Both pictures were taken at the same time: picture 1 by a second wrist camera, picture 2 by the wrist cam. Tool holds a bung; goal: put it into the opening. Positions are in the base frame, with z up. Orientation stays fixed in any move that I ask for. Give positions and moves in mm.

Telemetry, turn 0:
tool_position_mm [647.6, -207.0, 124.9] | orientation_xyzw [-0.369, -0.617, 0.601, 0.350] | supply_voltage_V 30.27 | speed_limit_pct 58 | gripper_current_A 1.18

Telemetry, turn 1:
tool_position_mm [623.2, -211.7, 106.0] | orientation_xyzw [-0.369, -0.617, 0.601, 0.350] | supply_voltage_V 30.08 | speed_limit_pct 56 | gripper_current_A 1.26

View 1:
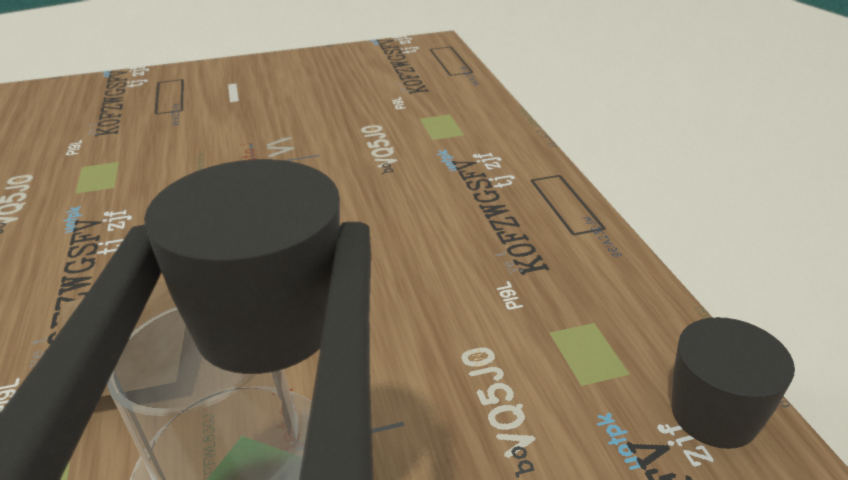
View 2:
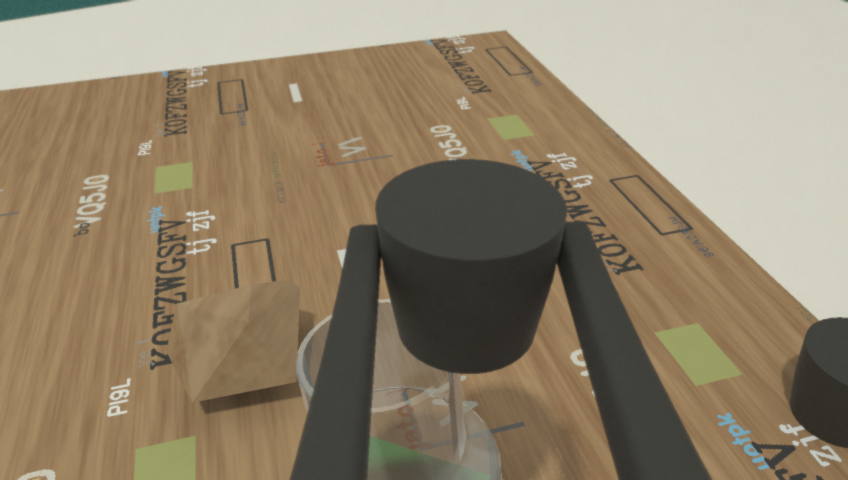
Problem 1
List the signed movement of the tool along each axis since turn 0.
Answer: [-24.4, -4.7, -18.9]
